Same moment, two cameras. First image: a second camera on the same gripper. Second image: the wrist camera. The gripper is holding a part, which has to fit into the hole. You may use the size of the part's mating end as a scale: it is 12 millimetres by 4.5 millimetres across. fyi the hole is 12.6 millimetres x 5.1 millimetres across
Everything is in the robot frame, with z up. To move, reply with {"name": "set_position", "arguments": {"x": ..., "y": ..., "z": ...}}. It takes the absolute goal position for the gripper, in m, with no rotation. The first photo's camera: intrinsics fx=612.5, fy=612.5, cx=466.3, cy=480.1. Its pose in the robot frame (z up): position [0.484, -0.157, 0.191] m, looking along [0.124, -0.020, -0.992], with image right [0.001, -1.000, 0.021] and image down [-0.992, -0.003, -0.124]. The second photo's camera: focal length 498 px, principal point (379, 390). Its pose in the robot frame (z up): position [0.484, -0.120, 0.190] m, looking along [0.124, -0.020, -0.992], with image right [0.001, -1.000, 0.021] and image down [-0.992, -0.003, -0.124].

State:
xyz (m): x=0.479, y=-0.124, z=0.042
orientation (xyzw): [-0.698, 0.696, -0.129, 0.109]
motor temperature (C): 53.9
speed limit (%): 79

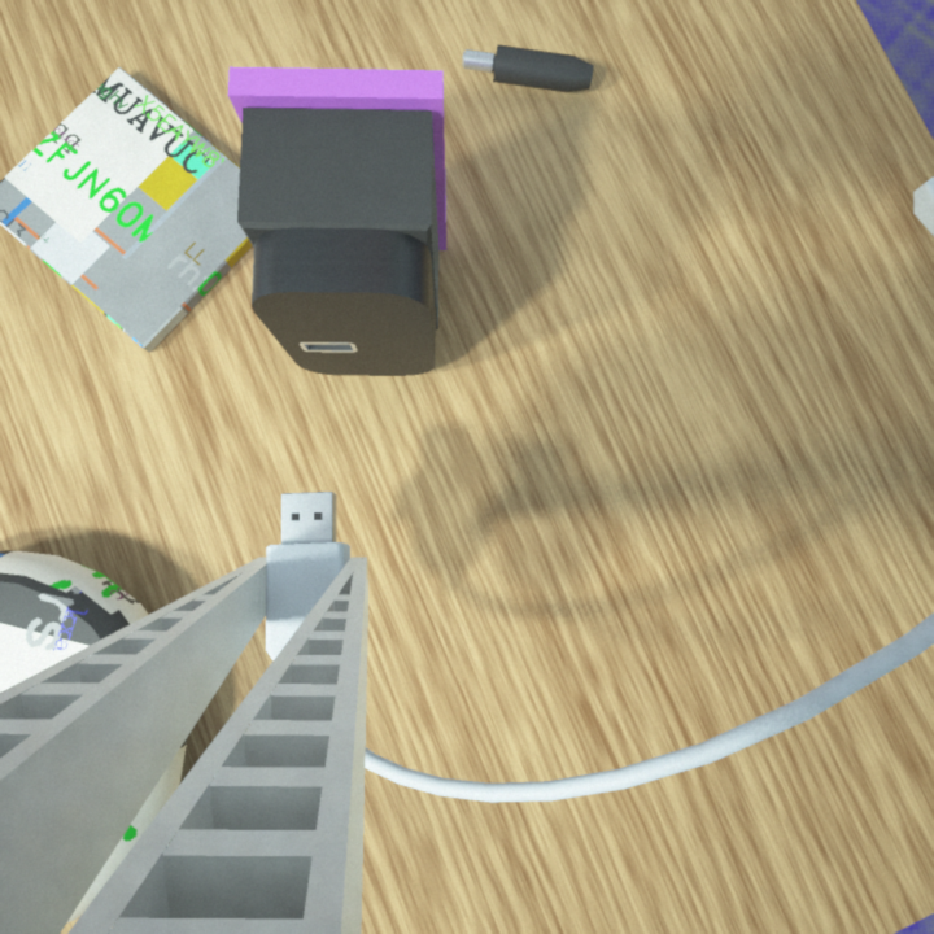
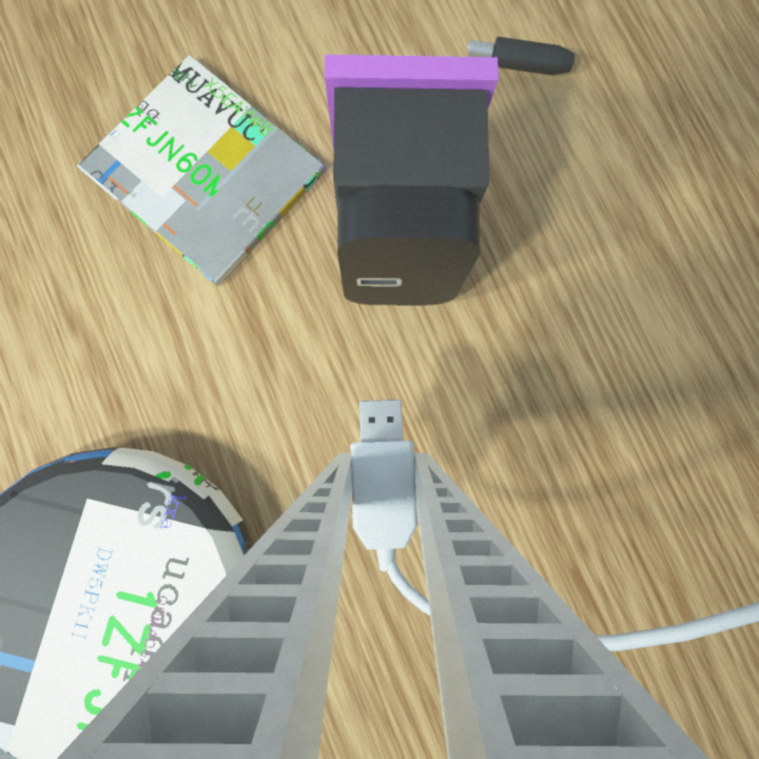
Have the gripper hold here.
{"name": "set_position", "arguments": {"x": 0.479, "y": -0.124, "z": 0.042}}
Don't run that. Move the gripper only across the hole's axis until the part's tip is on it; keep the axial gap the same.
{"name": "set_position", "arguments": {"x": 0.479, "y": -0.124, "z": 0.025}}
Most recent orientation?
[-0.698, 0.696, -0.129, 0.109]
